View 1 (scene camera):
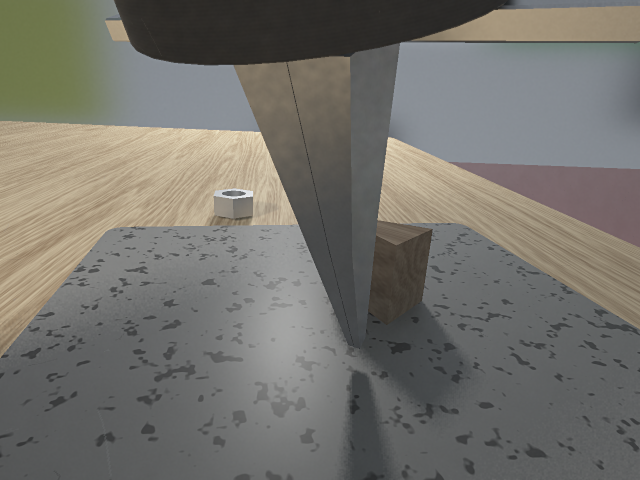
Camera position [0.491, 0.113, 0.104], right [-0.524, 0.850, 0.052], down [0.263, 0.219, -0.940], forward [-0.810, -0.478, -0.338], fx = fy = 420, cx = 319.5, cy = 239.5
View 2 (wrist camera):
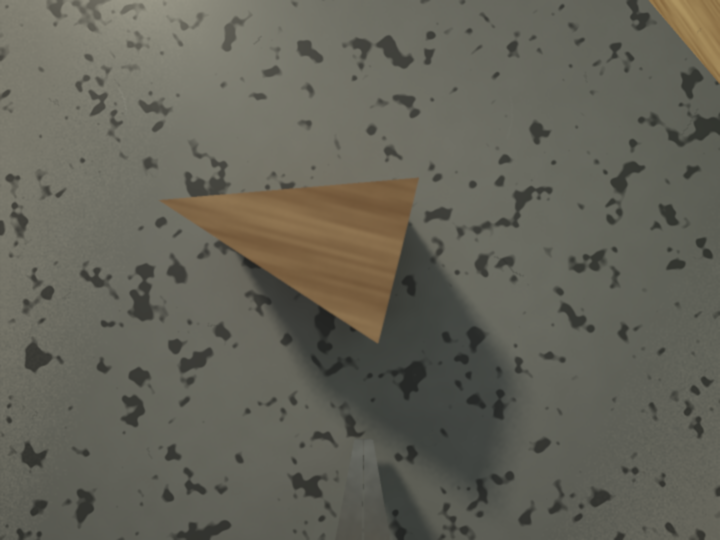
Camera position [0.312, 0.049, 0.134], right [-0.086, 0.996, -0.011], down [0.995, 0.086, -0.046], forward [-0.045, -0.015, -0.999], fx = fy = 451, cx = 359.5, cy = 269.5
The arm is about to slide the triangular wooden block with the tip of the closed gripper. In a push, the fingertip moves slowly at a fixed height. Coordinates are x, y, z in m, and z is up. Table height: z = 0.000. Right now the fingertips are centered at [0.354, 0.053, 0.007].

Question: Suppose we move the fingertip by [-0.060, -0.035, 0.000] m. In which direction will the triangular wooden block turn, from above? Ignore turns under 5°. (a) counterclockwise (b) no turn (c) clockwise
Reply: c

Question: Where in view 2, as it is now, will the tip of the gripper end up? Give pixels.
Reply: [261, 218]

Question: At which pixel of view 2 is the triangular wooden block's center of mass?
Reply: [326, 248]

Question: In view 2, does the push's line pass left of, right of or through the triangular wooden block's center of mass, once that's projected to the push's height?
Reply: Left of it

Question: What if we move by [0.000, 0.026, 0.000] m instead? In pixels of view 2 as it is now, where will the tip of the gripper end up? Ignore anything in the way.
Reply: [455, 452]
